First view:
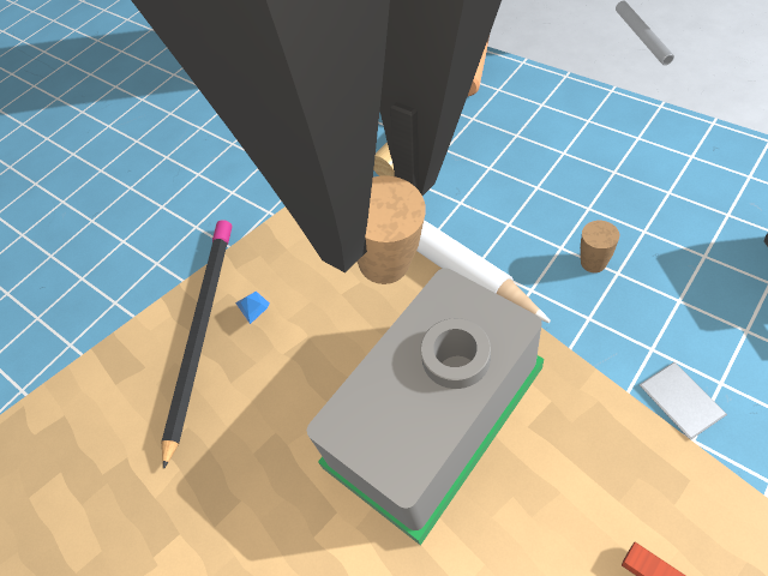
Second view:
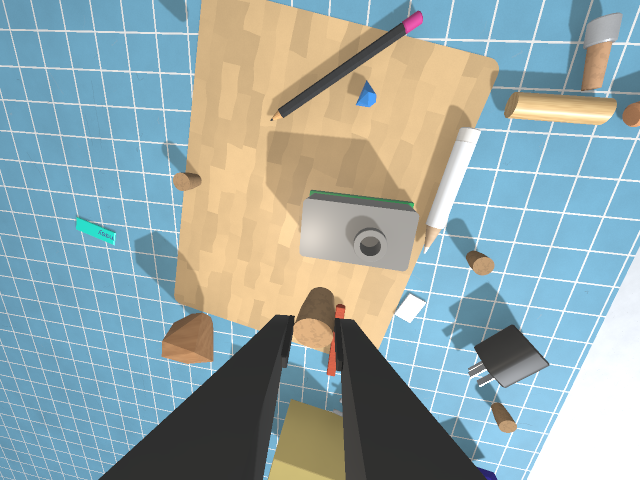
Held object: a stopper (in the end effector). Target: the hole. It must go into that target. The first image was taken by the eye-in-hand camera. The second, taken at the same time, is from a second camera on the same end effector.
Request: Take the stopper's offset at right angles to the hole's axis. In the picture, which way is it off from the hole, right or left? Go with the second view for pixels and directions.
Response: left
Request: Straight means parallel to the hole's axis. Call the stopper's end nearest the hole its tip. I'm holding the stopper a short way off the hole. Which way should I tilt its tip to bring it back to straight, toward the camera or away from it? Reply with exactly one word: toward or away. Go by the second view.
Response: away
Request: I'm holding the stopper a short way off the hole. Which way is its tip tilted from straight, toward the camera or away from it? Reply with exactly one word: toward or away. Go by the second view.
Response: toward
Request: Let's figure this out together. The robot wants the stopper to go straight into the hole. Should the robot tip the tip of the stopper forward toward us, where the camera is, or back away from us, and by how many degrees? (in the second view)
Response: Back away from us, 11.0 degrees.
